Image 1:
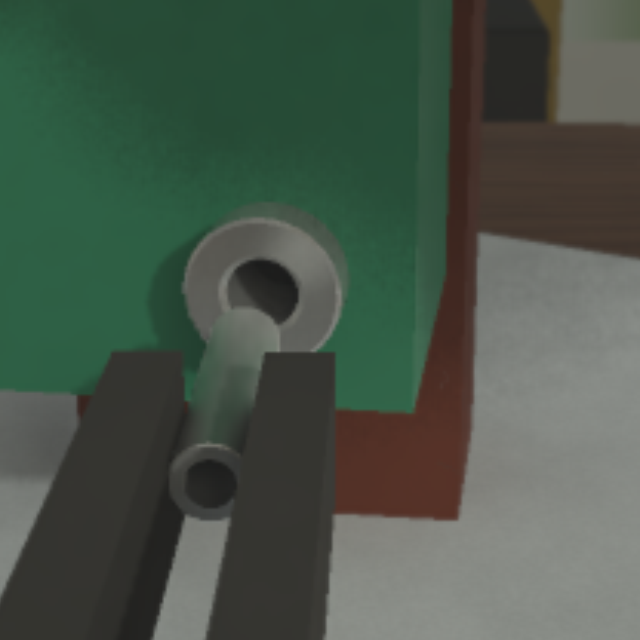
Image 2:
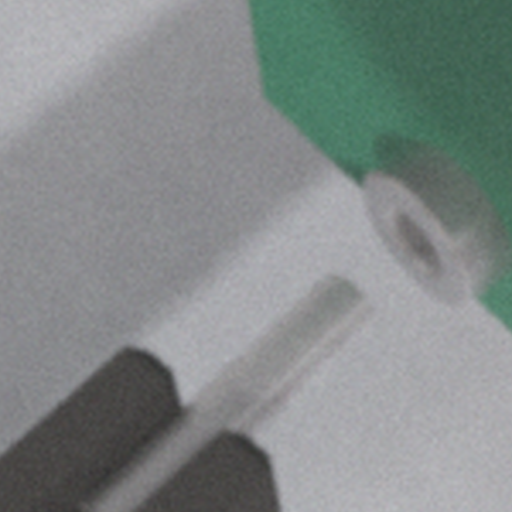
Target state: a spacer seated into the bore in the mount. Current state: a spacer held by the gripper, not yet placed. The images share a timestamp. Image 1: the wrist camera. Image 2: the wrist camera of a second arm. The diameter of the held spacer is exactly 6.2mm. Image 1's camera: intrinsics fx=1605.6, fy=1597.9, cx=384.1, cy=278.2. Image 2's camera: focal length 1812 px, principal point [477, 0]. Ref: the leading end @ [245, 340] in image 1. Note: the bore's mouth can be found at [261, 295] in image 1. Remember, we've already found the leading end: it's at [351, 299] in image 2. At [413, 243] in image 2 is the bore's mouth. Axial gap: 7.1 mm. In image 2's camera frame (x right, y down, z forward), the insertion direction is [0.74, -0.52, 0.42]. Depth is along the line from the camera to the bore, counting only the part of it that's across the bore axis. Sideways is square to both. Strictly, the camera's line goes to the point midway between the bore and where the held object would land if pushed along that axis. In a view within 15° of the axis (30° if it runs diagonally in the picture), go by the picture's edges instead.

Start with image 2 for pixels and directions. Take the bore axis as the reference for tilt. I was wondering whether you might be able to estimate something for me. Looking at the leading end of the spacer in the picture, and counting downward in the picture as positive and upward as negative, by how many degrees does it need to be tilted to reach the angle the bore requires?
+5.3°
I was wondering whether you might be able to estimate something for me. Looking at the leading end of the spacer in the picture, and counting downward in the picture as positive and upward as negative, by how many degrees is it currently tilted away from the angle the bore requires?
-5.3°
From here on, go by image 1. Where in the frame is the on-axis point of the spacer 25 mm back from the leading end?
[215, 463]
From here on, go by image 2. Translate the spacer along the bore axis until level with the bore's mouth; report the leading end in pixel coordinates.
[413, 252]
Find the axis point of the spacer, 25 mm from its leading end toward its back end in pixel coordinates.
[135, 503]
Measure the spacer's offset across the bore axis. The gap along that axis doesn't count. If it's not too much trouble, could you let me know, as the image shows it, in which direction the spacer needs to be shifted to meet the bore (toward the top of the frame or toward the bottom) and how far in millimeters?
Toward the top of the frame, 0.6 mm
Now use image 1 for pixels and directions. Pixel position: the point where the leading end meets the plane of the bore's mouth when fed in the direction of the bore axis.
[260, 312]
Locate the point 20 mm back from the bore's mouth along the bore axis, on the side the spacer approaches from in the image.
[214, 379]
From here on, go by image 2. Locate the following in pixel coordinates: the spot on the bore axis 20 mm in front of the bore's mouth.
[232, 382]
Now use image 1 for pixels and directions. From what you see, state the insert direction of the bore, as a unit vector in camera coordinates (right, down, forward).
[0.11, -0.32, 0.94]
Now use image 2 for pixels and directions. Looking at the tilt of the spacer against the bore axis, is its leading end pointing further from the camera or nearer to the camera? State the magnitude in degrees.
Further, 3.1 deg
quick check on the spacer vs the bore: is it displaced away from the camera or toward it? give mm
away from the camera, 1.5 mm
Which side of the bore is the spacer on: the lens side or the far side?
the far side
